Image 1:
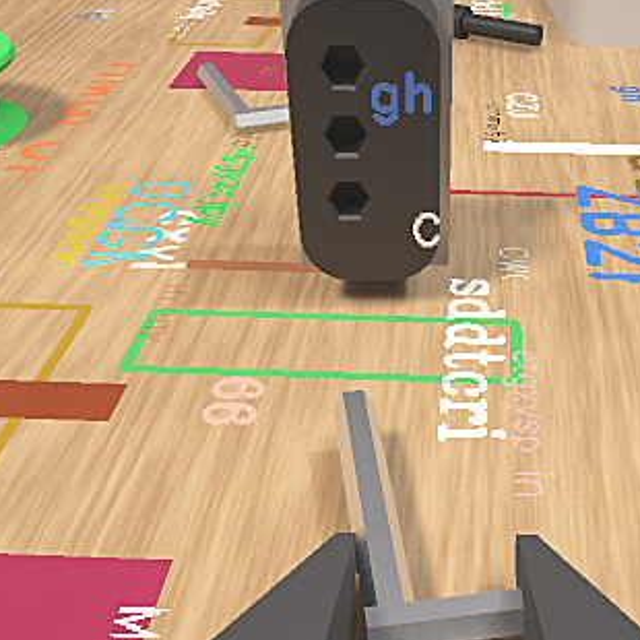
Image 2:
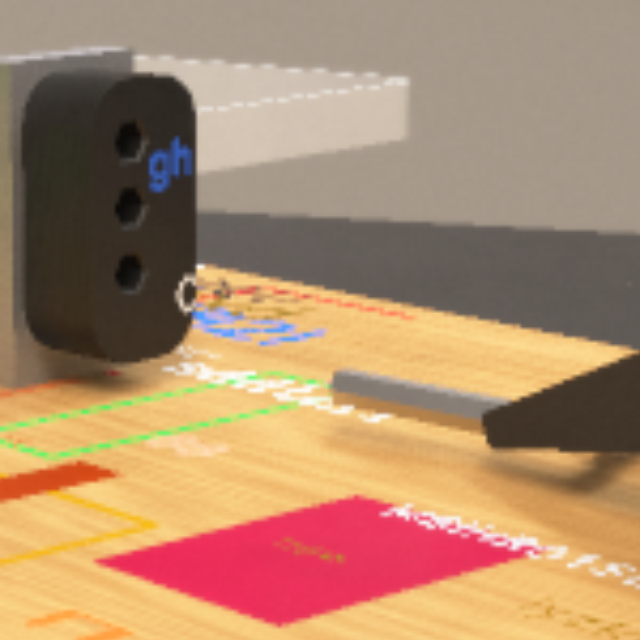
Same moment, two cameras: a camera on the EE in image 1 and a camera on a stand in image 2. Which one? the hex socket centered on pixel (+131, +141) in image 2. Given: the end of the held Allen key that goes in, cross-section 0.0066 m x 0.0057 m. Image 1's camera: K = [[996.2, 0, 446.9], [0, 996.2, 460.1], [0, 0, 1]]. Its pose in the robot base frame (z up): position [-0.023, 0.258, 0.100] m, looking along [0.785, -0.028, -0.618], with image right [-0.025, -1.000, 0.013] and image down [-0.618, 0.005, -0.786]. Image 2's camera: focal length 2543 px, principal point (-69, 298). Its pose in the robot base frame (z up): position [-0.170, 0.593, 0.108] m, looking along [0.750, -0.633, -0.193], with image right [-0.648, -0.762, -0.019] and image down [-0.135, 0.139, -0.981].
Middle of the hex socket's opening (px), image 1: (342, 67)
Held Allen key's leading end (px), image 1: (353, 404)
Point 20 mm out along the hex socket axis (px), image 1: (335, 107)
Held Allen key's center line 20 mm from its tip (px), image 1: (368, 486)
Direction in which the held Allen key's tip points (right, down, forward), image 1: [-0.18, -0.64, 0.75]
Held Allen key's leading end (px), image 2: (337, 385)
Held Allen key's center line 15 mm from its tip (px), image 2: (415, 401)
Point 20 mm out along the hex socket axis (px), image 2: (212, 151)
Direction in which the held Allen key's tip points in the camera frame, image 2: [-0.76, -0.15, 0.64]
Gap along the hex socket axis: 47 mm
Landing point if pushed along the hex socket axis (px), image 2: (141, 344)
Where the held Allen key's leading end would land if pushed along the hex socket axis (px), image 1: (365, 266)

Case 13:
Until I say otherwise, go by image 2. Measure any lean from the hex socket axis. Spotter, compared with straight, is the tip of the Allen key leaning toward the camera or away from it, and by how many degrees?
Toward the camera, 9°

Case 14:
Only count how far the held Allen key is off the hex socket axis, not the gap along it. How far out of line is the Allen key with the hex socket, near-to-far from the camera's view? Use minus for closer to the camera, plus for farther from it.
+12 mm

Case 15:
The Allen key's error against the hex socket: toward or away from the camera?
Away

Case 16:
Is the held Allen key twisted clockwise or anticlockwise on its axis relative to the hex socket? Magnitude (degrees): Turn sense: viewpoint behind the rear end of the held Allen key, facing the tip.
0 deg

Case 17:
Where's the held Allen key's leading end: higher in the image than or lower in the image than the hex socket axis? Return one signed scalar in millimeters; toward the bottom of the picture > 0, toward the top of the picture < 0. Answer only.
36

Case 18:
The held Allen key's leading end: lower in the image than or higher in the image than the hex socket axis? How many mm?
36 mm lower
